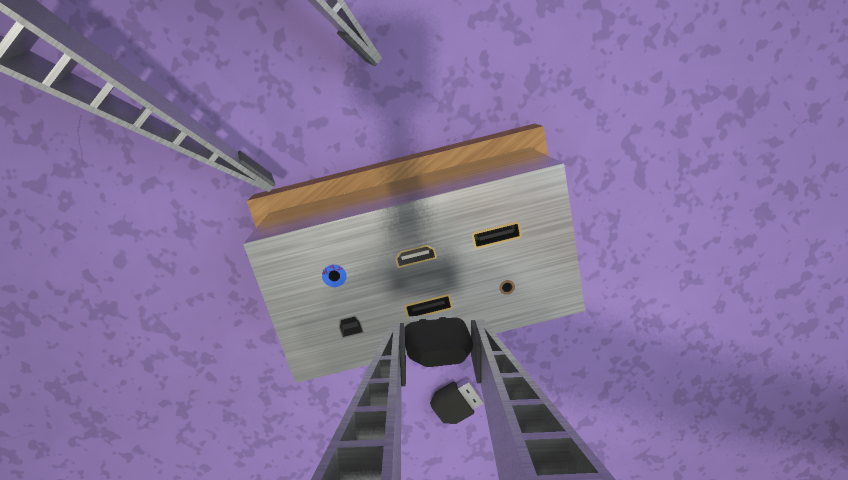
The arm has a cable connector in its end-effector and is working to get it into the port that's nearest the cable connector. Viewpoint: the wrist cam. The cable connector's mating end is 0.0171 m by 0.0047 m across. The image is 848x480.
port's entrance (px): [428, 306]
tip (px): [431, 319]
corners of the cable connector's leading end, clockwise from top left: [408, 316], [453, 312], [453, 322], [409, 327]
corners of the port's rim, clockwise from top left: [406, 306], [448, 295], [451, 307], [409, 317]
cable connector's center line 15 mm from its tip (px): [437, 340]
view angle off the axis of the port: 26°
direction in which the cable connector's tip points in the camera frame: [-0.14, -0.36, 0.92]
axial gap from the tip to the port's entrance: 13.9 mm
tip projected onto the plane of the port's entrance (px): [427, 304]
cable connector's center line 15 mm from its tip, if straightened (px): [435, 338]
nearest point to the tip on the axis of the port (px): [431, 322]

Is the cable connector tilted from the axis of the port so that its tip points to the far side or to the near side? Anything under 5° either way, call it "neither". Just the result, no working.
neither

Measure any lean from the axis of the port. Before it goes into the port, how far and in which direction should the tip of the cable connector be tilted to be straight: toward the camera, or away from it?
3° away from the camera

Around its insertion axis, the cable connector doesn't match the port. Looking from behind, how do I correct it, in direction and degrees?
Counter-clockwise by 11°

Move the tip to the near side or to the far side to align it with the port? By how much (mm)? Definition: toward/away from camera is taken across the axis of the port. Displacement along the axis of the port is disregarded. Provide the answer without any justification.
1.4 mm to the far side

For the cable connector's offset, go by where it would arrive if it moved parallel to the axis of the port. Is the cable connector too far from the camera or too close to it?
Too close to the camera, by 1.4 mm.

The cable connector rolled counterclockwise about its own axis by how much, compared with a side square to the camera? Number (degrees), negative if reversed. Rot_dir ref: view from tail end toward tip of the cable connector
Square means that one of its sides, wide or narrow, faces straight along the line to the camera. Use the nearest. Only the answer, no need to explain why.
-14
